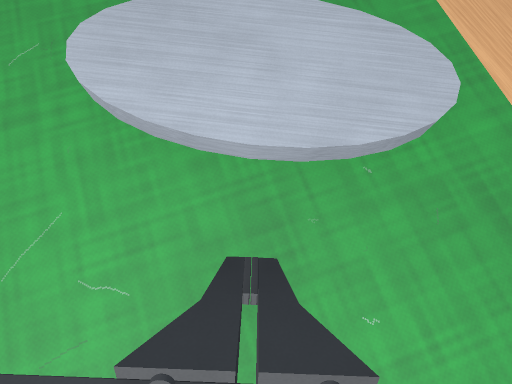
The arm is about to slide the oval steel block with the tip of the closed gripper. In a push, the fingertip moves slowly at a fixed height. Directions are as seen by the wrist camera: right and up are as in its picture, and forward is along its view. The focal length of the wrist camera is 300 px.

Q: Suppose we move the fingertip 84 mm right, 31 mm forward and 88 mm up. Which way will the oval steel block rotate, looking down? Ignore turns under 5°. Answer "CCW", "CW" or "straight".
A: CCW

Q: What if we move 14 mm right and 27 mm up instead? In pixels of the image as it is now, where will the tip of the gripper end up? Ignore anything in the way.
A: [289, 191]
